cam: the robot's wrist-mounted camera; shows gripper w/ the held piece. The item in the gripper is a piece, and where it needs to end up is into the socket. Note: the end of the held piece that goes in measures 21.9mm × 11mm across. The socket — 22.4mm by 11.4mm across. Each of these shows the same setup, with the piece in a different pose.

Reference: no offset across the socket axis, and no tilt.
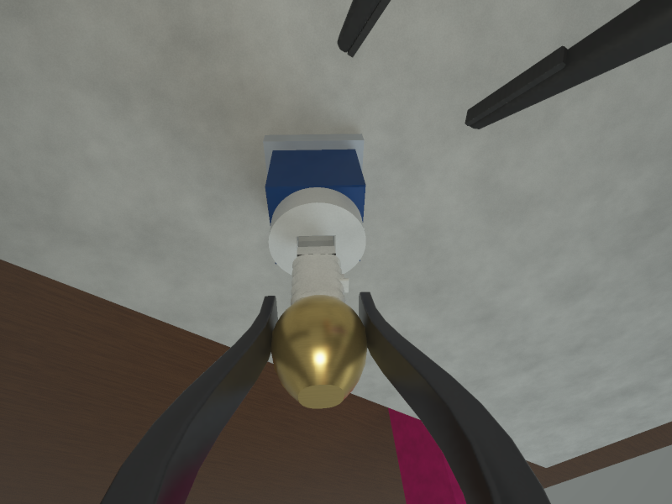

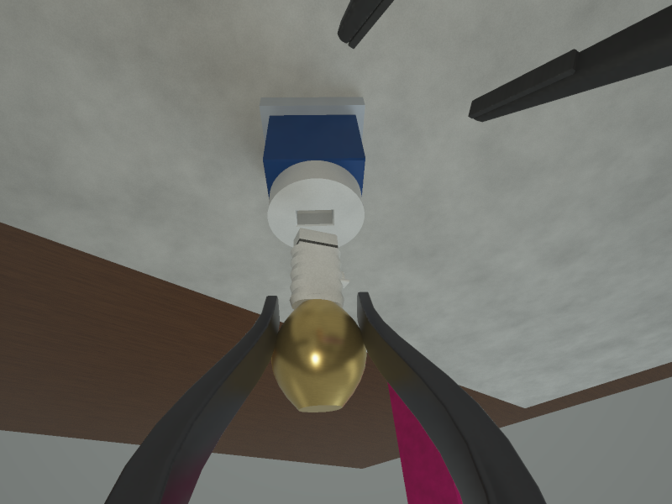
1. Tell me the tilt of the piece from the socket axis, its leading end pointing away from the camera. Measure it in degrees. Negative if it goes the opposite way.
-10
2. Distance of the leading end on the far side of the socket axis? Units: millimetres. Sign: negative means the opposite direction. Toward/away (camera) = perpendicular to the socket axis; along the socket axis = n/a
-5
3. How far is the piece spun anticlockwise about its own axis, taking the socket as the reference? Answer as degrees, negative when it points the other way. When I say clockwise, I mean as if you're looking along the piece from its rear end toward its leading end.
-21
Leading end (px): (315, 236)
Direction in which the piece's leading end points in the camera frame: [-0.06, -0.84, 0.54]

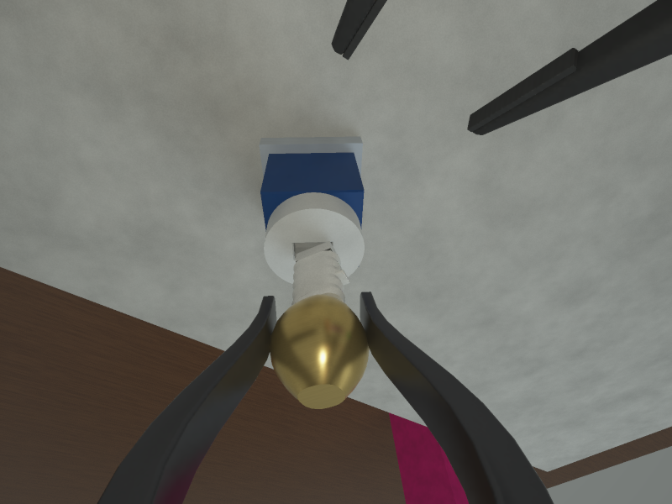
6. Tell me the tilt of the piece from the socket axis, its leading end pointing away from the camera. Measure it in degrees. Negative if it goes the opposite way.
0
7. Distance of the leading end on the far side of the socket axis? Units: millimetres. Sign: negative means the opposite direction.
0
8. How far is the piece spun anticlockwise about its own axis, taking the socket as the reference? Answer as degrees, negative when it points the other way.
+24
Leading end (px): (316, 253)
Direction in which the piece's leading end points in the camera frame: [-0.07, -0.62, 0.78]

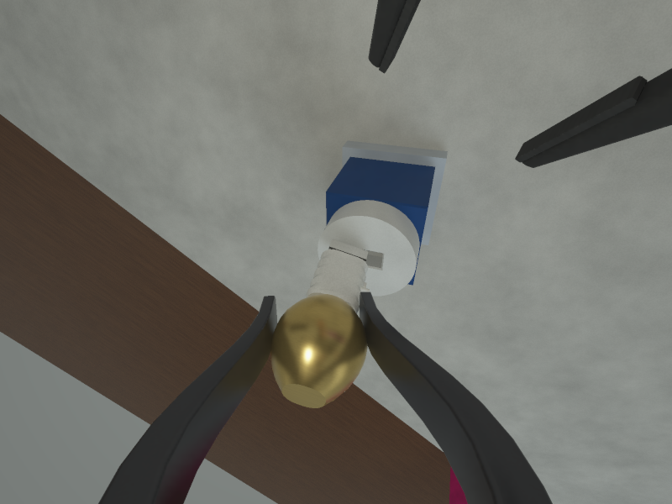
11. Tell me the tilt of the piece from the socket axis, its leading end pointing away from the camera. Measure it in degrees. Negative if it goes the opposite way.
-2
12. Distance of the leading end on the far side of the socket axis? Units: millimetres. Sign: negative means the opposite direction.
-2
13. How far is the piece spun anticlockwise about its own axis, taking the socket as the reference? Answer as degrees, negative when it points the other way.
-16
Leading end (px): (347, 251)
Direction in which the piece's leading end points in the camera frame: [0.22, -0.65, 0.73]

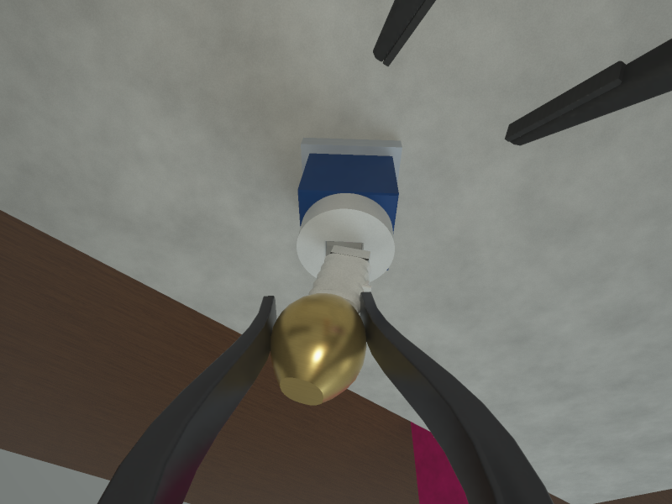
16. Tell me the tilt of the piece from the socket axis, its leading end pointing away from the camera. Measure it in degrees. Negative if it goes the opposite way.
0
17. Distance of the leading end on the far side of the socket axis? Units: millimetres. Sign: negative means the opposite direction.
-1
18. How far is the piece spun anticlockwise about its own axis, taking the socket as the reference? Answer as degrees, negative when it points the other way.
-1
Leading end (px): (351, 255)
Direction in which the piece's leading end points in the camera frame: [0.26, -0.59, 0.76]
